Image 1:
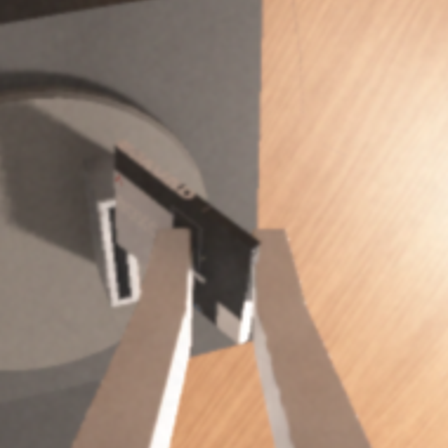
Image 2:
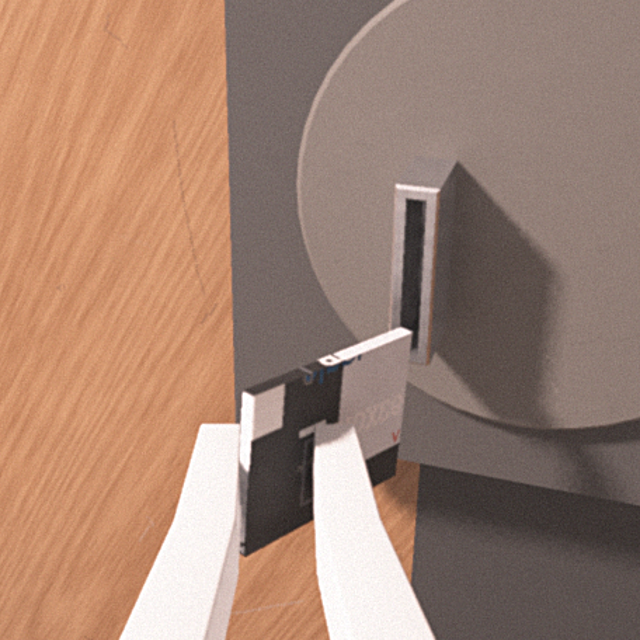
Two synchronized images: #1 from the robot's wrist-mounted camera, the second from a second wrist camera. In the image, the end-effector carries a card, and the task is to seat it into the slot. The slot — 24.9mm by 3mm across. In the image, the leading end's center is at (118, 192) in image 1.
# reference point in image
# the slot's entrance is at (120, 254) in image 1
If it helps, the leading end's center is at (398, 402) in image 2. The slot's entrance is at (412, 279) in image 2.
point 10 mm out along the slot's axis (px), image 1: (133, 289)
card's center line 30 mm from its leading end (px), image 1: (240, 289)
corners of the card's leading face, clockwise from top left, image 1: (113, 143), (122, 137), (124, 236), (115, 241)
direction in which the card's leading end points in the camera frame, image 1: [-0.71, -0.46, 0.54]
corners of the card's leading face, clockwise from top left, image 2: (401, 327), (412, 332), (396, 475), (385, 469)
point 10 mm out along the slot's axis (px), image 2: (396, 308)
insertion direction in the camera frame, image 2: [0.33, -0.39, 0.86]
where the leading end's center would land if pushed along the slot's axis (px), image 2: (404, 389)
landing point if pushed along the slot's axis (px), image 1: (113, 179)
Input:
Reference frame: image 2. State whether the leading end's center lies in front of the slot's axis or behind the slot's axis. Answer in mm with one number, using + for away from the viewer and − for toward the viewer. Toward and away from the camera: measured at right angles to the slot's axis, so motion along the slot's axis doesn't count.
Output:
17.6
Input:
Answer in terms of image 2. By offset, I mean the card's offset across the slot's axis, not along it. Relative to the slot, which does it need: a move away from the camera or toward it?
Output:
toward
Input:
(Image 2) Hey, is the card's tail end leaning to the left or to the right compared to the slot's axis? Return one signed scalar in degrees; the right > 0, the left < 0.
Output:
-26
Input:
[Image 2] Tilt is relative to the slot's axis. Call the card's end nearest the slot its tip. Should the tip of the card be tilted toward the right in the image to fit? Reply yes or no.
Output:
no
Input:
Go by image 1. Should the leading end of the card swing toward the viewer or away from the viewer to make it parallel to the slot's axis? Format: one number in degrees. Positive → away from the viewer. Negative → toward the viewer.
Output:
11
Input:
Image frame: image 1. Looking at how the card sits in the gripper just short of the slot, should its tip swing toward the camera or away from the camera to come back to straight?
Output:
Its tip should swing 11° away from the camera.
